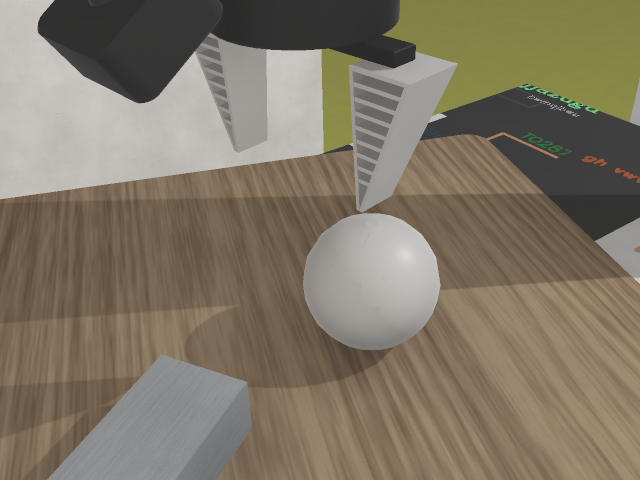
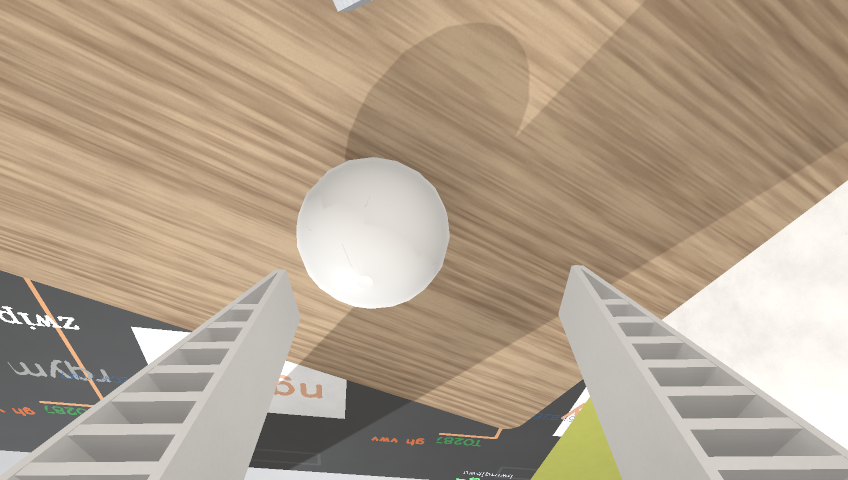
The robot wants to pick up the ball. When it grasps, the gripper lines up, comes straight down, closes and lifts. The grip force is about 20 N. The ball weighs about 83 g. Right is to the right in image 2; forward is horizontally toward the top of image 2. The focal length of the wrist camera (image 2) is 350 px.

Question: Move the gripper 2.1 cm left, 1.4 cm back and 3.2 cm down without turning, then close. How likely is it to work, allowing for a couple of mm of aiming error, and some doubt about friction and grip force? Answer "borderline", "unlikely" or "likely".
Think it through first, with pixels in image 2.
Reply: Open fingertips: [270, 264] and [469, 261]
Their height above the table: 5.7 cm
Way in: clear.
The fingers overlap it by 0.7 cm from their tips.
They meet a corner or a slope.
That's too steep for friction to hold.
Answer: unlikely

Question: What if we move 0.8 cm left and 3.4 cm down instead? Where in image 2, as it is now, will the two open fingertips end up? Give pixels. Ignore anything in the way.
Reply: [301, 229] and [510, 225]

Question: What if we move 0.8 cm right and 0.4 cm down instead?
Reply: [325, 284] and [587, 281]

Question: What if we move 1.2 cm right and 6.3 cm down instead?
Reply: [366, 192] and [542, 189]

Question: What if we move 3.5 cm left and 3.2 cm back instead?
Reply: [206, 367] and [433, 364]
